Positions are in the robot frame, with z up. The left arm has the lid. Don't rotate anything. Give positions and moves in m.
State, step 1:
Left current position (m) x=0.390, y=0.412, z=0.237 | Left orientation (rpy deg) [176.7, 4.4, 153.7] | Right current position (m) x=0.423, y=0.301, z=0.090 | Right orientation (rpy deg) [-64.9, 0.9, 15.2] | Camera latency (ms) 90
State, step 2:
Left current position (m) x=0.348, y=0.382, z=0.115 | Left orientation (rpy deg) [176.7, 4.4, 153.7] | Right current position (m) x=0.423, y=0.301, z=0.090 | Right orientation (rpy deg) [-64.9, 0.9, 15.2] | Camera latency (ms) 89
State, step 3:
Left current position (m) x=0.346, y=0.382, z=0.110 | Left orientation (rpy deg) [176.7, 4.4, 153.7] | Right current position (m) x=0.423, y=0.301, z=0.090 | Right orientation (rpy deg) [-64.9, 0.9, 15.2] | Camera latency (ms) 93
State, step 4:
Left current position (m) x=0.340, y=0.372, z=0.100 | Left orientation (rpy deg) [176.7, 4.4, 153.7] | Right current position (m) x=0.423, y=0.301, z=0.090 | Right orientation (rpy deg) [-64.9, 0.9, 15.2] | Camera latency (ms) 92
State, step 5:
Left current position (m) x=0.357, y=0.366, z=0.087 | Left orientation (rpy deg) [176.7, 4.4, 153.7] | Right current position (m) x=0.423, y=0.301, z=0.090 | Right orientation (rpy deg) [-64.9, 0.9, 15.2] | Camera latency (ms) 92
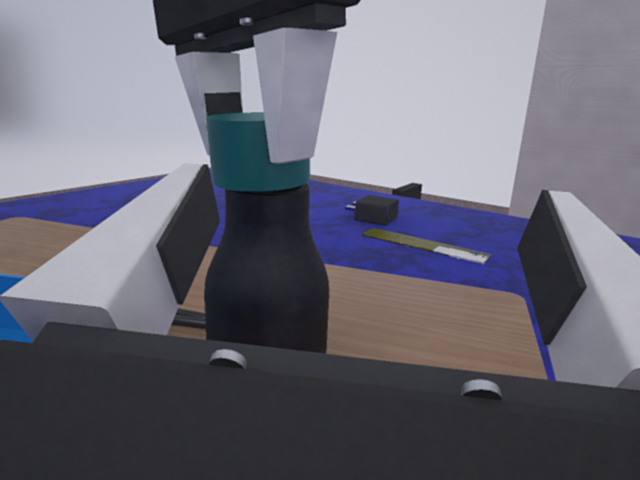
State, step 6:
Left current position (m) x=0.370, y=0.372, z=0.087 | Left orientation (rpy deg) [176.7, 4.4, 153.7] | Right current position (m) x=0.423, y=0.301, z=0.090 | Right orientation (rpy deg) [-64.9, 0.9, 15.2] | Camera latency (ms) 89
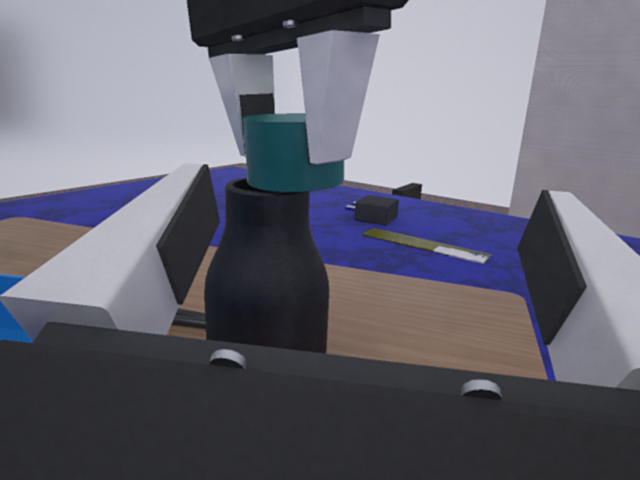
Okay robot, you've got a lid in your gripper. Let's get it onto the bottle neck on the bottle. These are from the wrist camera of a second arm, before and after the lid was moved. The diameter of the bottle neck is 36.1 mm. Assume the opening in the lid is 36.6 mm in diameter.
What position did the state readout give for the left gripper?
x=0.370, y=0.372, z=0.087
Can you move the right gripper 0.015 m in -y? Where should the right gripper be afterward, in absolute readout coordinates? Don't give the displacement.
x=0.423, y=0.286, z=0.090
